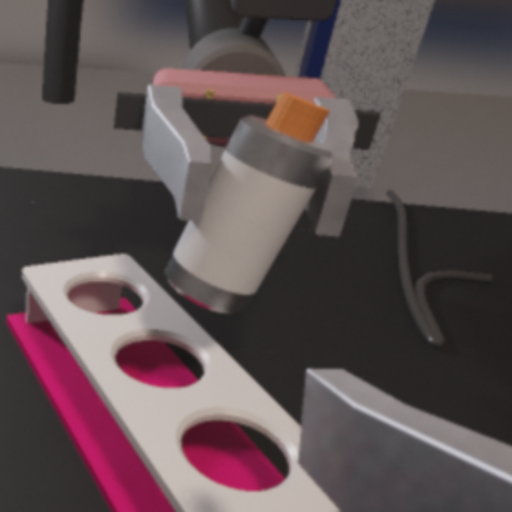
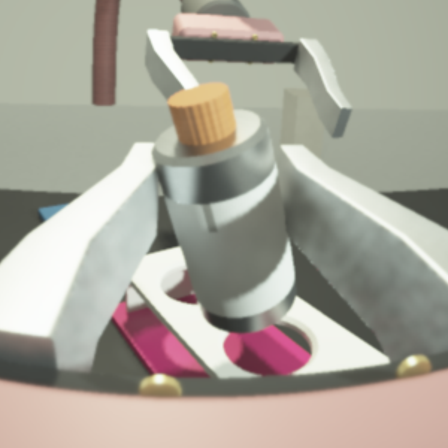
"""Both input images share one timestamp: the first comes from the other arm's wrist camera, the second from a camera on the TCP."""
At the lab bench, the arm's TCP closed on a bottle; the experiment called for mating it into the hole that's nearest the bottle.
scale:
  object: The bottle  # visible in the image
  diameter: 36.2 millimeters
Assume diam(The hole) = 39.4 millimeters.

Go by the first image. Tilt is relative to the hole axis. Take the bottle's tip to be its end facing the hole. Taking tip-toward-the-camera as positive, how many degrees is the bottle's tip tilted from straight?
9 degrees

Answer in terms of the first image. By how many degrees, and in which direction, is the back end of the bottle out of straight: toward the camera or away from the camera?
9°, away from the camera

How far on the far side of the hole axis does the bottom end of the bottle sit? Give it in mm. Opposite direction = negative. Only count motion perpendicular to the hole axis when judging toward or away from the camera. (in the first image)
+10.8

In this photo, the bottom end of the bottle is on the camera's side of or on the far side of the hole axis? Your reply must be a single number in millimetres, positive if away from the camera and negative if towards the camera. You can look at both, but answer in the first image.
+10.8

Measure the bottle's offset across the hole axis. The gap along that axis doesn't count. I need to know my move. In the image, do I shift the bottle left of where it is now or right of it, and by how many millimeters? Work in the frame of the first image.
Left of it, 12.3 mm

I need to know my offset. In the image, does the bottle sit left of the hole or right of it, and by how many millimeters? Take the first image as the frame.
Right of it, 12.3 mm

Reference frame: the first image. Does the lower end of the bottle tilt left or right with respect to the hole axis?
Left

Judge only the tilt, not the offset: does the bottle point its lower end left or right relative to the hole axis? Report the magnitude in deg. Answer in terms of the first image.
Left, 15°
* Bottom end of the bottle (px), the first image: (203, 291)
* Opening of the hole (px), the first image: (160, 356)
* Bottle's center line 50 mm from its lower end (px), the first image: (261, 183)
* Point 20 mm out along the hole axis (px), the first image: (167, 318)
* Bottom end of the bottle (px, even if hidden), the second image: (248, 301)
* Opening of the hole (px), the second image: (268, 341)
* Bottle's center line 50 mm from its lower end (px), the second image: (222, 190)
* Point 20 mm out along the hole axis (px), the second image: (275, 305)
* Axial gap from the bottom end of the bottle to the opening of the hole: 29.7 mm
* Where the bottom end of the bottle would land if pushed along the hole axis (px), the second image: (240, 357)
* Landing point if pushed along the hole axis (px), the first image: (191, 348)

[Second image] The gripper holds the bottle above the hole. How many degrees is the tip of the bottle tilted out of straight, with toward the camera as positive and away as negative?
-11°

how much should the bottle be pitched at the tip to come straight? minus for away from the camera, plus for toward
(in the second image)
+11°

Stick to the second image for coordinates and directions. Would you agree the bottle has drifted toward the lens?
Yes

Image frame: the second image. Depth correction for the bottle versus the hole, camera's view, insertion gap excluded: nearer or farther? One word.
farther
